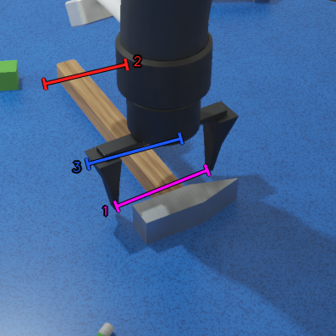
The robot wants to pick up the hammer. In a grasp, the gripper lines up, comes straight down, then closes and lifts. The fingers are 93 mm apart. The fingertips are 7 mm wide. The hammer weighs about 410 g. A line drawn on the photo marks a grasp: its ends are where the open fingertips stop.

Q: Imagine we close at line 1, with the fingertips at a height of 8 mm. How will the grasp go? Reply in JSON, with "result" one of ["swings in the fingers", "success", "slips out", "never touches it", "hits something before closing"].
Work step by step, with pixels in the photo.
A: Open fingertips: (116, 206) and (207, 170)
Way in: clear.
The fingers overlap it by 10 mm from their tips.
Width at the pads: 22 mm
Once gripped, the pads press on it head-on.
Weight: about 410 g
Center of mass: (169, 196), 17 mm horizontally from the middle of where it's gripped
The pads can hold that.
Answer: {"result": "success"}
